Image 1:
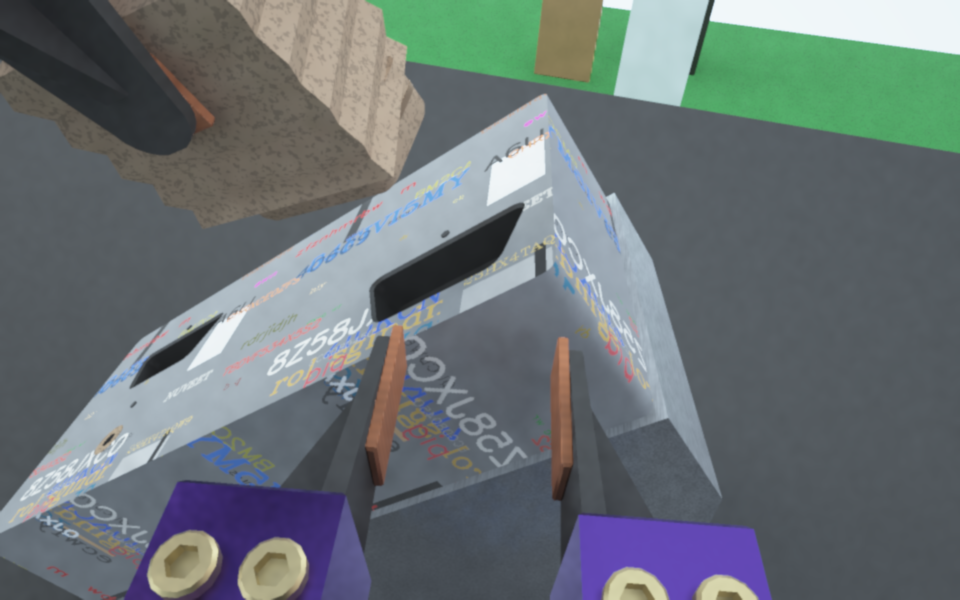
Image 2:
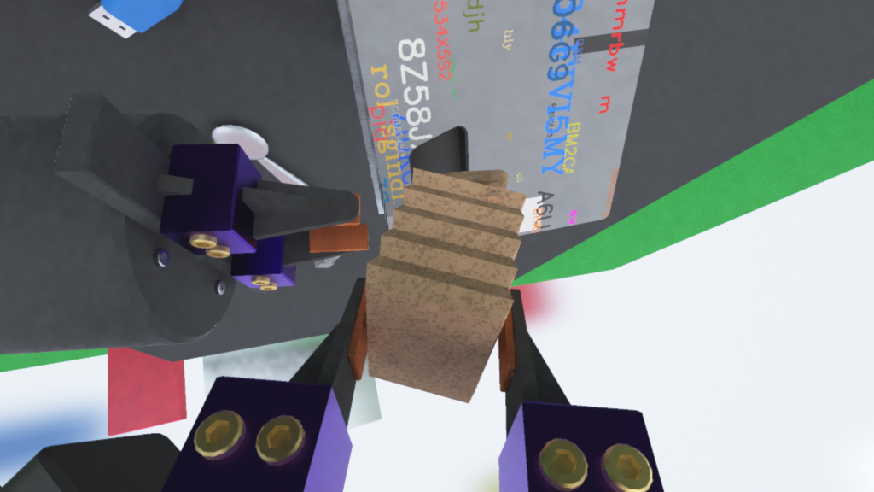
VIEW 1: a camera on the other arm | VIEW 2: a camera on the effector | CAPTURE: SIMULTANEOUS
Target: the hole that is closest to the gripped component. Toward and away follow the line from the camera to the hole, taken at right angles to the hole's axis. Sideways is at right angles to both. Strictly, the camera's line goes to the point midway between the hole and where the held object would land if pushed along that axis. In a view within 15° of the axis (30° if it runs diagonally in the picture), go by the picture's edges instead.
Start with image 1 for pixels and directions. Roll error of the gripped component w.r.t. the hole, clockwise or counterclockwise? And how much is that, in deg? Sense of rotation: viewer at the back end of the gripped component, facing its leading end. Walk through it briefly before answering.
Across its leading end, its midline runs from (259, 190) to (419, 144)
Matched to the hole, that would run from (258, 204) to (418, 129)
So it's rolled about 11° clockwise
Final answer: clockwise, 11°

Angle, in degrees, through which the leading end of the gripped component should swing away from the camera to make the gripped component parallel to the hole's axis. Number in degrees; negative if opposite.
-27

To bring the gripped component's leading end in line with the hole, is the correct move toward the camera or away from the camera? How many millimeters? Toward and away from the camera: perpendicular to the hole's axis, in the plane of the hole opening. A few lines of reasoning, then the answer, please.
Image 1: leading end at (334, 169), hole at (438, 267)
Image 2: leading end at (463, 218), hole at (441, 187)
Let g be the gap along the axis, d the offset away from image 1's camera, and s the offset to the right in image 1
s ≈ -3.1 mm
In image 1 it looks 23.9 mm out along the axis: 0.92 g + 0.39 d + 0.01 s = 23.9
In image 2 it looks 1.6 mm across the axis (right is positive): 0.99 d + 0.13 s = 1.6
Solving: g = 25.2 mm, d = 2.0 mm
Final answer: toward, 2.0 mm

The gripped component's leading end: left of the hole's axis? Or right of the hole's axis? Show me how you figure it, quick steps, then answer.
Leading end at (334, 169), hole at (438, 267)
Gap along the axis ≈ 25.2 mm
Pushed straight in, it lands at (422, 274)
Its miss has a component of 16.7 px left
Scale that way ≈ 5.31 px/mm
Offset = 16.7 / 5.31 = 3.1 mm
Final answer: left
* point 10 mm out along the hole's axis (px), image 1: (405, 227)
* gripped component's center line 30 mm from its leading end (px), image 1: (191, 32)
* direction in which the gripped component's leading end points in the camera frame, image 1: [0.41, 0.40, 0.82]
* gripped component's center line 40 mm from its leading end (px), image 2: (425, 352)
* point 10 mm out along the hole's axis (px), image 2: (449, 202)
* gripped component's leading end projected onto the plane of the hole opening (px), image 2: (441, 176)
